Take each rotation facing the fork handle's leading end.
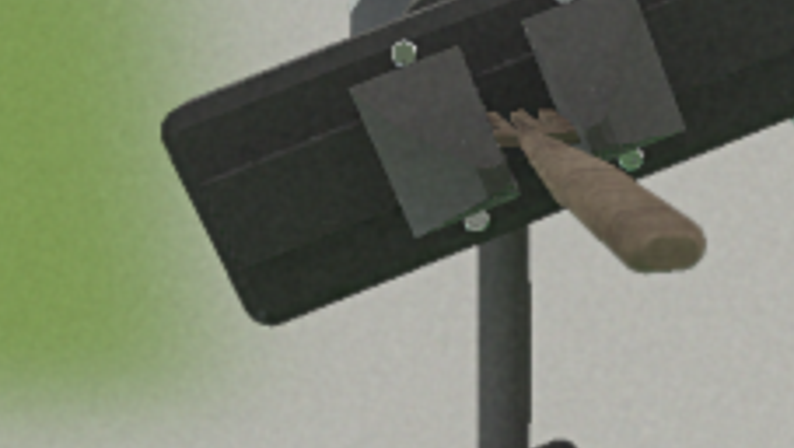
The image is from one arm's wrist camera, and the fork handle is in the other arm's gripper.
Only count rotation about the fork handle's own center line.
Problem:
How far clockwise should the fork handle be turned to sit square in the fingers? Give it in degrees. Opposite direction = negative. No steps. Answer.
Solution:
-19
